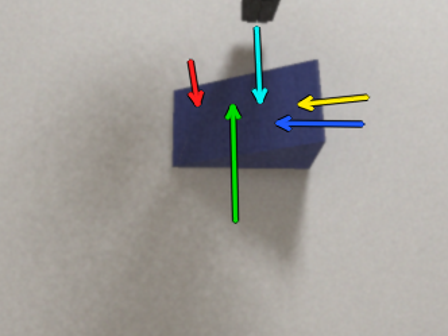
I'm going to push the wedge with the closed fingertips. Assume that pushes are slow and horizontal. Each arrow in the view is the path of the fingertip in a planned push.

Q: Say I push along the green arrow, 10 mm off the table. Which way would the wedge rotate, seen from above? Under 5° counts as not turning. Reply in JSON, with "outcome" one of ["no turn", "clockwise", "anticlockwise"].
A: {"outcome": "clockwise"}
